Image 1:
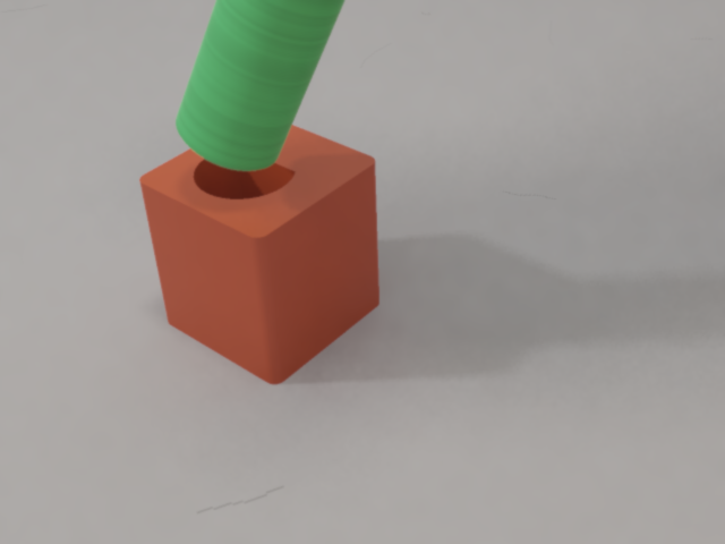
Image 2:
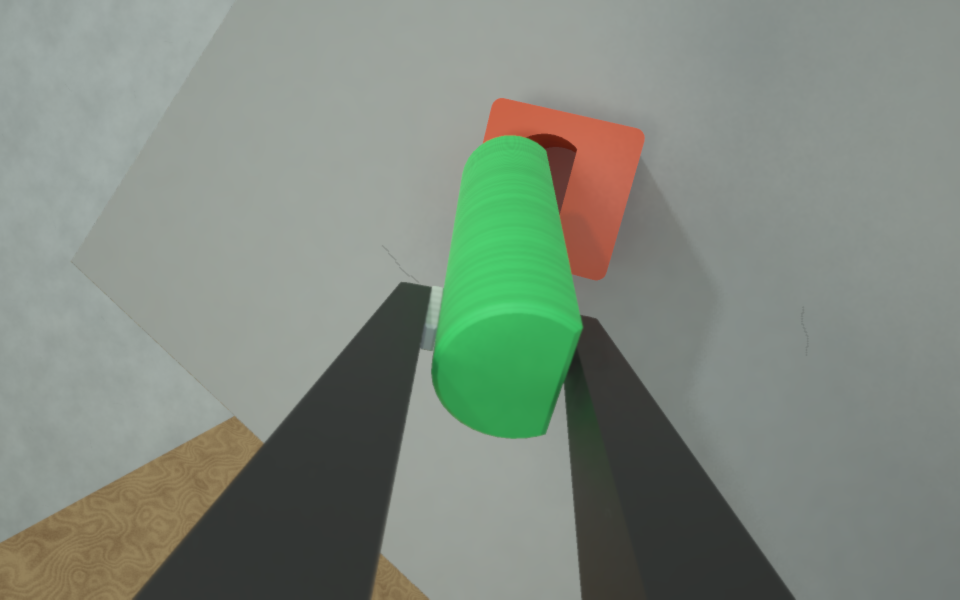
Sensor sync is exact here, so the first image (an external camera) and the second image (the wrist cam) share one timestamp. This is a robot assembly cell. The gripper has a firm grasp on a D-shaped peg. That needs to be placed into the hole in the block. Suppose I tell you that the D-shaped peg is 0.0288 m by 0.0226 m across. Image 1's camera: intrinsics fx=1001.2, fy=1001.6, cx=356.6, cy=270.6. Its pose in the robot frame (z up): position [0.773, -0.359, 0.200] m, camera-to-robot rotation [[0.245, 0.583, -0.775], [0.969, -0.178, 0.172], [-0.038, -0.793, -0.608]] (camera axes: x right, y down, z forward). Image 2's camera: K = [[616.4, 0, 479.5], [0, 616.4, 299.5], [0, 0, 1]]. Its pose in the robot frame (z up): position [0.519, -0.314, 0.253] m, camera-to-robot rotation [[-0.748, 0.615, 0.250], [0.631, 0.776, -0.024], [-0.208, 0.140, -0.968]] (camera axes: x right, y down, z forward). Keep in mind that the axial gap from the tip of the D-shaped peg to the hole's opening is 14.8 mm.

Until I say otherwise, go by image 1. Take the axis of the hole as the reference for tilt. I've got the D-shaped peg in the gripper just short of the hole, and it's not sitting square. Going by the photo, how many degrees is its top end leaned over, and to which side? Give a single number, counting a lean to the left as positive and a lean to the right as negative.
-24°
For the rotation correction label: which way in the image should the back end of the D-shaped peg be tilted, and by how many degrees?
Left, 24°
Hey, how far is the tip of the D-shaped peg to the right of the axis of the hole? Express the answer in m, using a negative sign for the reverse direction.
-0.0038
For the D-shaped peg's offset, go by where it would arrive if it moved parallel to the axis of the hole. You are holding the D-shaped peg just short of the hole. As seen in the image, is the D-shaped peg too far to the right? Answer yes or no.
No
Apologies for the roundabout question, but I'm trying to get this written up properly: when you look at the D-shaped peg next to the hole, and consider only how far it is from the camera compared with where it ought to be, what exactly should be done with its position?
Move it farther from the camera
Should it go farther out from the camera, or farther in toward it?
Farther out from the camera, 7.4 mm.
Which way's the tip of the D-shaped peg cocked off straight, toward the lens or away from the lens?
Away
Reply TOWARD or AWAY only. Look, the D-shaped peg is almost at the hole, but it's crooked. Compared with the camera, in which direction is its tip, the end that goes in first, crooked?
AWAY
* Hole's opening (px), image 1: (244, 171)
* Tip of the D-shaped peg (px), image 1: (226, 139)
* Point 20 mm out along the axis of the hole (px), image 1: (236, 107)
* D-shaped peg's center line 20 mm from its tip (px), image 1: (250, 77)
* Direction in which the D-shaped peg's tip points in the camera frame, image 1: [-0.38, 0.72, 0.58]
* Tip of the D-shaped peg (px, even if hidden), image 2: (509, 181)
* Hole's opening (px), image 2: (542, 179)
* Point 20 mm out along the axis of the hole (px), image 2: (534, 176)
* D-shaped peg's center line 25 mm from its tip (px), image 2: (510, 214)
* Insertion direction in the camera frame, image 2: [0.21, -0.14, 0.97]
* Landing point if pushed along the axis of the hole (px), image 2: (516, 183)
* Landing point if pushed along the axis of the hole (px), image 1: (233, 186)
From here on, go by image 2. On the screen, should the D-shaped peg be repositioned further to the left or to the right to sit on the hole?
It should be repositioned further to the right.
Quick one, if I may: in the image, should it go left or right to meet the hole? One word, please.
right
